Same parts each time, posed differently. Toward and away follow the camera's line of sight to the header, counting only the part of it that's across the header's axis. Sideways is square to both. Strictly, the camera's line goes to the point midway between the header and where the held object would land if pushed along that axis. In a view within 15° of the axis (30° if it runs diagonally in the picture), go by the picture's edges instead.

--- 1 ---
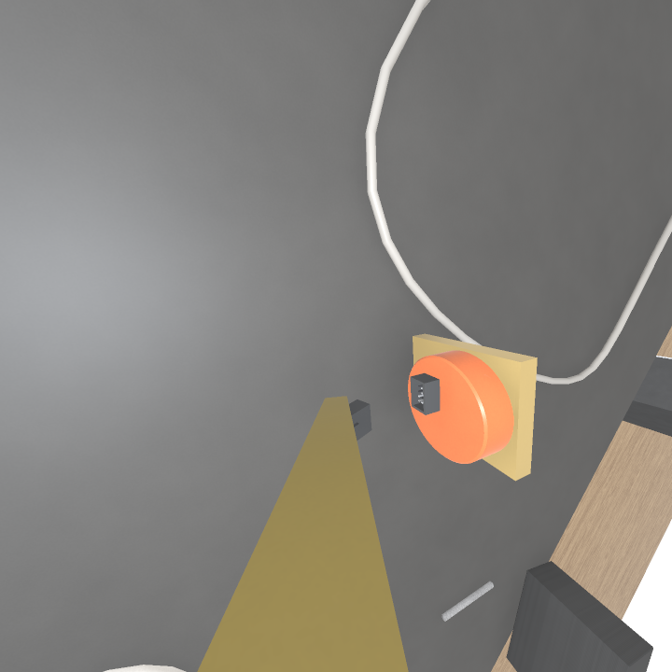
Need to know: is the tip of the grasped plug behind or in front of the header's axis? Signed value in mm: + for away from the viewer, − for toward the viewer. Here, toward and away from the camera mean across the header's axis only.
0.9
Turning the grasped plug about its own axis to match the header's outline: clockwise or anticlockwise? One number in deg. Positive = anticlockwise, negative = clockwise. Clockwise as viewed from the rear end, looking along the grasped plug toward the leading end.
2
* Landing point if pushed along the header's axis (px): (417, 398)
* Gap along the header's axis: 29.2 mm

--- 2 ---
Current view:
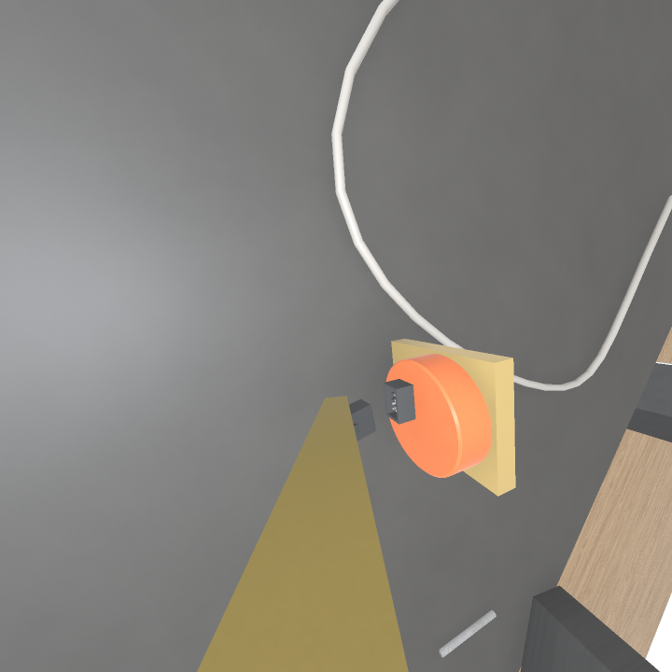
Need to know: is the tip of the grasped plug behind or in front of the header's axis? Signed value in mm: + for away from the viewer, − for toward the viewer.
1.2
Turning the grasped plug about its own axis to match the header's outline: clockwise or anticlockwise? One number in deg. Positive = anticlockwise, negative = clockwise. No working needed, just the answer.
2
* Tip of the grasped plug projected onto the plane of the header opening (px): (391, 407)
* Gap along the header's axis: 11.7 mm

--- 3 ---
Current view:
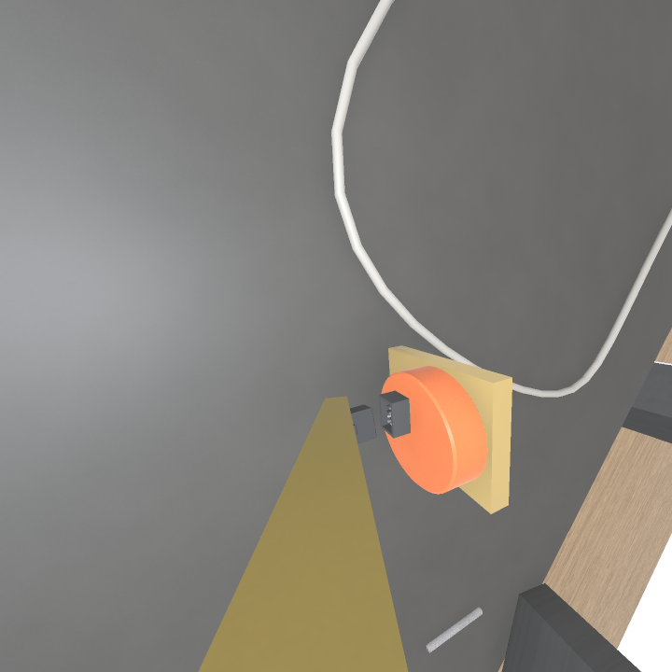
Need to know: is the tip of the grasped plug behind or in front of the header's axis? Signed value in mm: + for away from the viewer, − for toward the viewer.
0.0
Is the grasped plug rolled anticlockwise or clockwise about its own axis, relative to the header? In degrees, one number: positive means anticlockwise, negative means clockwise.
12
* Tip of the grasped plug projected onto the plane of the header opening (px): (386, 416)
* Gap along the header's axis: 7.8 mm

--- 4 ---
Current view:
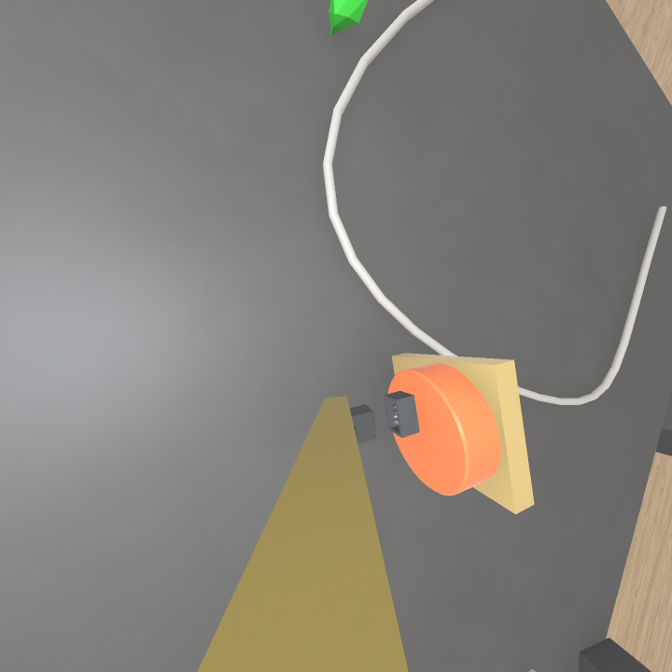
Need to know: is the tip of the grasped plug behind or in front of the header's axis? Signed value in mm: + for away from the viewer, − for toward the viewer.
2.8
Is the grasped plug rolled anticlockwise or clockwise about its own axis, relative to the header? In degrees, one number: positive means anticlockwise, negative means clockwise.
-10
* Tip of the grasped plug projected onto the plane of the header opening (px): (389, 415)
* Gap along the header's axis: 9.3 mm

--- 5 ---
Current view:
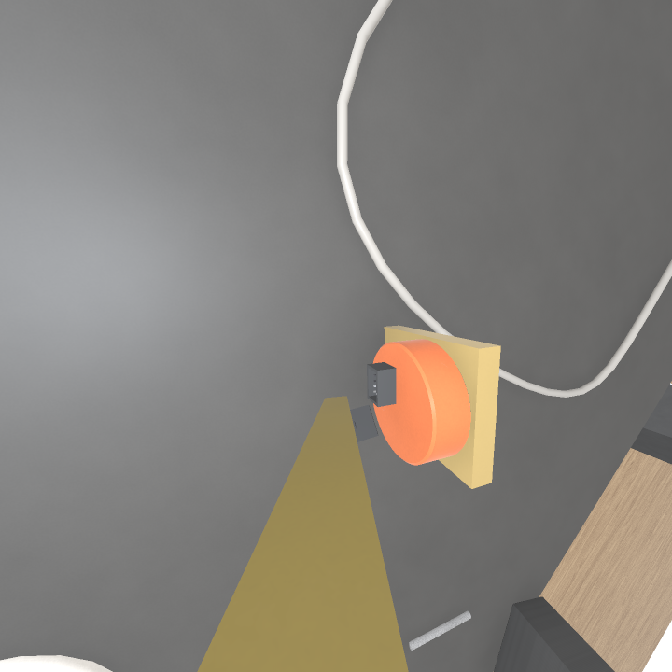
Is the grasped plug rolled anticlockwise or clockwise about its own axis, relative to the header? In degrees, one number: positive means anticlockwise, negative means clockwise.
31
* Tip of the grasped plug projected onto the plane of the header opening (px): (375, 419)
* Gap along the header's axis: 2.5 mm

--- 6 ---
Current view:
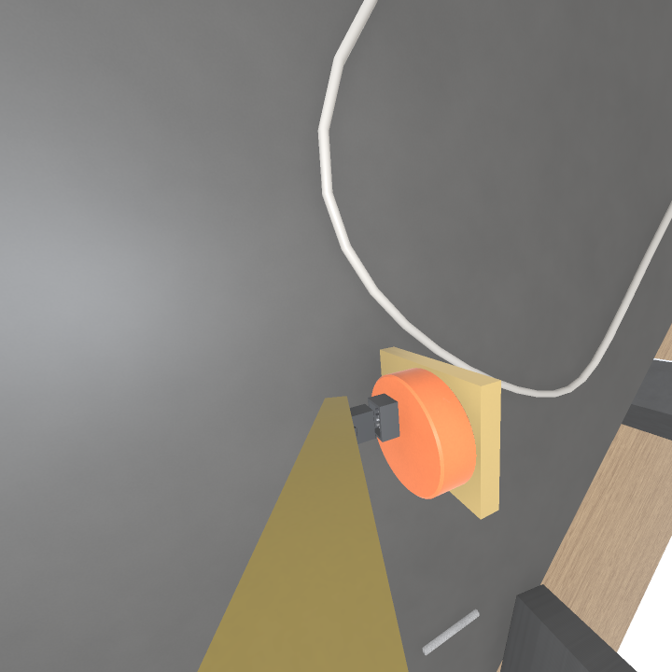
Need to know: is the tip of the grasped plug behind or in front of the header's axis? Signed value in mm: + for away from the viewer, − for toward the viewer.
0.0
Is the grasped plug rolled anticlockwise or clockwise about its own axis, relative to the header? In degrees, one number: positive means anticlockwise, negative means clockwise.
0
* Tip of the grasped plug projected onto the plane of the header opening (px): (374, 419)
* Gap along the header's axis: 2.0 mm

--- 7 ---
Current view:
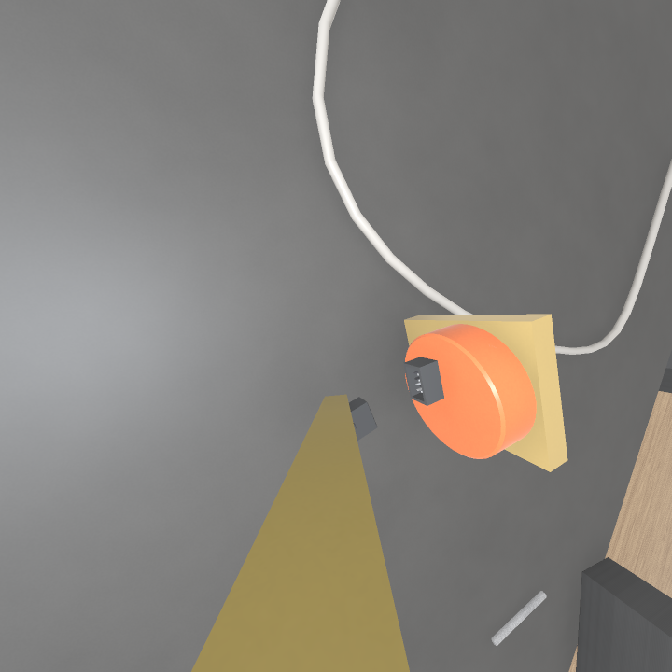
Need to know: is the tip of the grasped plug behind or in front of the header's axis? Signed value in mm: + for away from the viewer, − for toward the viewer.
14.1
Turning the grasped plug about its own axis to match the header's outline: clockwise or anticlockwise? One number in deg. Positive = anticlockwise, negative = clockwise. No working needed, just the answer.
1
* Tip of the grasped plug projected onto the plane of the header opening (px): (403, 396)
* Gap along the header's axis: 18.3 mm

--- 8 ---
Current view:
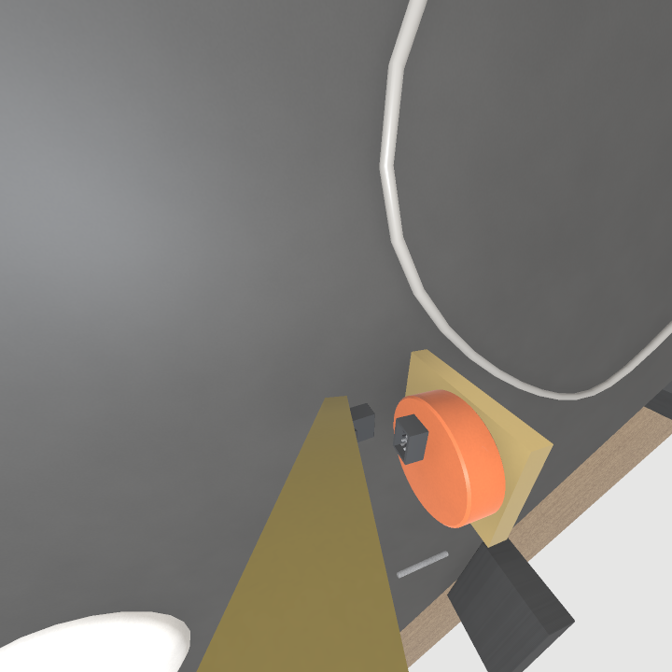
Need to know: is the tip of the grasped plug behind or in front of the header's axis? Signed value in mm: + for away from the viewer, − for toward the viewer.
1.1
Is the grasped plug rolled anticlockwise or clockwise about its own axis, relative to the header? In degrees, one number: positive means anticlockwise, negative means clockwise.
0
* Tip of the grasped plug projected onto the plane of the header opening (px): (391, 414)
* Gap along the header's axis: 10.0 mm
